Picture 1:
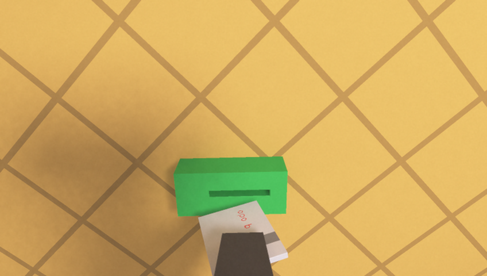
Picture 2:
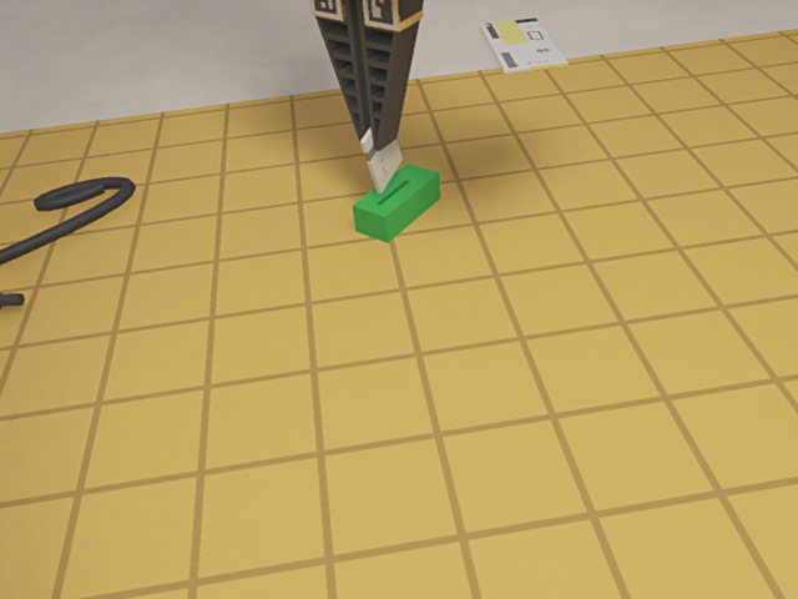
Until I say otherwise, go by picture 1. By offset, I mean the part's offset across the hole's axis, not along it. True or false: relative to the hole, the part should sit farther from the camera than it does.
False

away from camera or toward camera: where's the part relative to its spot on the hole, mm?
away from camera, 5 mm

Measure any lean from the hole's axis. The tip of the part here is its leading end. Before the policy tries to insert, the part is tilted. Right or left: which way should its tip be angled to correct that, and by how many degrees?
Right, 15 degrees

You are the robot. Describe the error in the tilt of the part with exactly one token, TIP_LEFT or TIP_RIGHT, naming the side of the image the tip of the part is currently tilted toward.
TIP_LEFT

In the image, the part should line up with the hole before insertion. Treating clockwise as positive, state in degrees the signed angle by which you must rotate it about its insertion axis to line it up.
+8°

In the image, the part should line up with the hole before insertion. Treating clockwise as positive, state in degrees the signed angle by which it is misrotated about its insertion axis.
-8°

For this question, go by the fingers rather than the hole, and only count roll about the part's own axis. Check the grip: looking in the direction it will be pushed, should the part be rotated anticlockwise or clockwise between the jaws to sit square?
It should be rotated clockwise between the jaws.

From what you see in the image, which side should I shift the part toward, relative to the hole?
The right

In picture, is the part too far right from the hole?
No

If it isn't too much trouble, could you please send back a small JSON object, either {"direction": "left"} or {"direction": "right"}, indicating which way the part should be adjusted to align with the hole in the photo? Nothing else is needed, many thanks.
{"direction": "right"}
